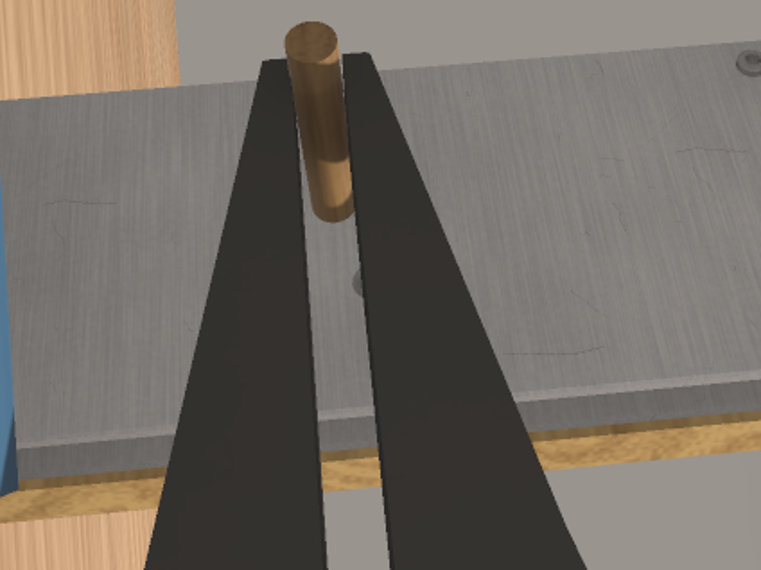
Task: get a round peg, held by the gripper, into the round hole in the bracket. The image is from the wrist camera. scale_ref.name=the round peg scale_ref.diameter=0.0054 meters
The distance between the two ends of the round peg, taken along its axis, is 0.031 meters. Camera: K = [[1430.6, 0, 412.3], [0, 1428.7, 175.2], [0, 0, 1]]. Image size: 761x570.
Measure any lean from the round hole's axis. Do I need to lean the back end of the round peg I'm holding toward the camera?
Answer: No.

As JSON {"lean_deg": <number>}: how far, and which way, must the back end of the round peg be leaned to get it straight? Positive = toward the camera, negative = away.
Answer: {"lean_deg": -8}

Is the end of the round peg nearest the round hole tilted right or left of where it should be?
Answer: right

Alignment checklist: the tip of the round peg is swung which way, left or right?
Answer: right

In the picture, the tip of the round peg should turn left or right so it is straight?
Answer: left

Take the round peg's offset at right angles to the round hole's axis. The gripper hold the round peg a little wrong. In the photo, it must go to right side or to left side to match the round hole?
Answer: Right side
